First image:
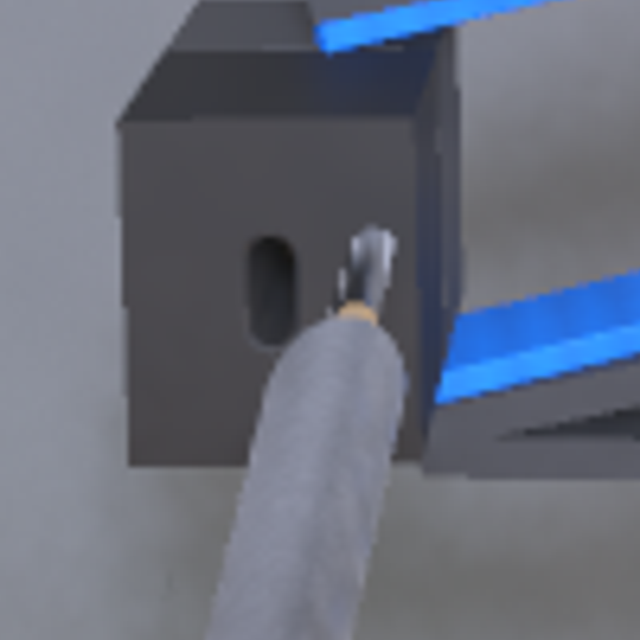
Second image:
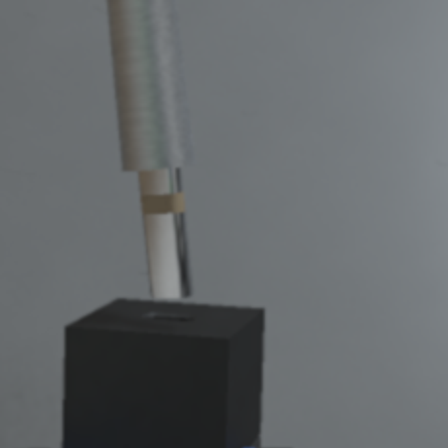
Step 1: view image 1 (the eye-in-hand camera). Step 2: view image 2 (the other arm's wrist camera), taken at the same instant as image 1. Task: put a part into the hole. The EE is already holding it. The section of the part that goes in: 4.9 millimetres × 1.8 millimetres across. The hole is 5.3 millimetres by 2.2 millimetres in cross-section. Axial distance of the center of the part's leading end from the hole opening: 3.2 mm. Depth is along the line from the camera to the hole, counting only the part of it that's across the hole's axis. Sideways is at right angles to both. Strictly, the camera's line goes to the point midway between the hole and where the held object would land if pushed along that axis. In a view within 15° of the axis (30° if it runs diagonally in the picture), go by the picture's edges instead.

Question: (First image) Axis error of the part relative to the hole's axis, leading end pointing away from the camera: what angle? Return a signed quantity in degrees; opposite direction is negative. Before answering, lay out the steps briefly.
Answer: Leading end at (363, 273)
20 mm back along its center line: (315, 482)
If it were straight, that would be at (313, 417)
The difference has a component of 62.5 px away from the camera
At about 23.99 px/mm, that's 62.5 / 23.99 = 2.6 mm
Its tail end leans asin(2.6 / 20) = 7° that way, so its leading end points towards the camera
So: -7
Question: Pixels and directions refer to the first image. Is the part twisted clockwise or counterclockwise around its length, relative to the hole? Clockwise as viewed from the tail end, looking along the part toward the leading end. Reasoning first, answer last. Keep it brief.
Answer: Across its leading end, its midline runs from (344, 267) to (383, 279)
Matched to the hole, that would run from (343, 273) to (383, 272)
So it's rolled about 20° clockwise
So: clockwise
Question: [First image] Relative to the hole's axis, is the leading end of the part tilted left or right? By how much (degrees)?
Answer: left, 3°
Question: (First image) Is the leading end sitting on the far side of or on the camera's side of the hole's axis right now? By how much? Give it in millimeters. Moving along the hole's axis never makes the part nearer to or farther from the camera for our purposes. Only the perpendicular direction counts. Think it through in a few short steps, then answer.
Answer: The first image: leading end at (363, 273), hole at (270, 293)
The second image: leading end at (172, 296), hole at (169, 316)
Let g be the gap along the axis, d the offset away from the first image's camera, and s the offset to the right in the first image
s ≈ 3.6 mm
In the first image it looks -2.4 mm out along the axis: 0.31 g + 0.95 d - 0.03 s = -2.4
In the second image it looks 2.0 mm out along the axis: 0.97 g + 0.15 d - 0.17 s = 2.0
Solving: g = 3.2 mm, d = -3.5 mm
So: camera's side, 3.5 mm
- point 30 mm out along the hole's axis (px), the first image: (171, 524)
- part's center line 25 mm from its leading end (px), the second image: (145, 42)
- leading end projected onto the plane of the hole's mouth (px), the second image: (171, 328)
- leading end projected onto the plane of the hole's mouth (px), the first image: (370, 253)
